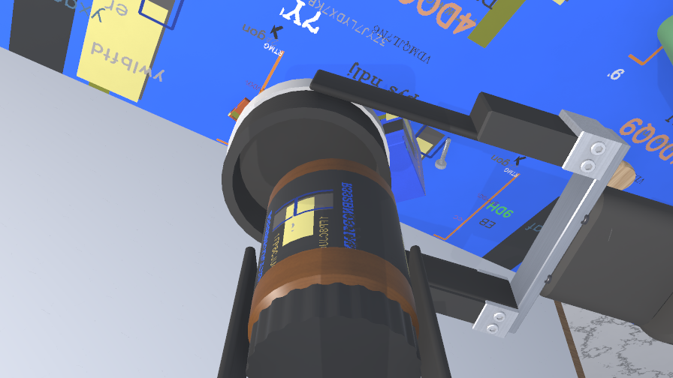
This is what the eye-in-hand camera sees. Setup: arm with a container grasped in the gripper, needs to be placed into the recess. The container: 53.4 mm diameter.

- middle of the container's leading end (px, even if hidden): [332, 210]
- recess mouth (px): [306, 187]
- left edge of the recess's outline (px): [232, 185]
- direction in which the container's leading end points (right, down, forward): [-0.01, -0.56, 0.83]
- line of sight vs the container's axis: 36.9°
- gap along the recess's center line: 2.9 mm
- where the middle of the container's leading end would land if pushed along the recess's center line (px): [332, 206]
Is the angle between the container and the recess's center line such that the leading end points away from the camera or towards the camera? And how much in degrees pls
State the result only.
towards, 4.9°
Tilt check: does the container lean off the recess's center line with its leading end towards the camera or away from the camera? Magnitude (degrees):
towards, 4.9°
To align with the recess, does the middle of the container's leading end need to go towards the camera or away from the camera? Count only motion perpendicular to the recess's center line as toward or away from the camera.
towards
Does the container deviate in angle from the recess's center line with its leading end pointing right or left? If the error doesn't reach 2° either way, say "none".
none
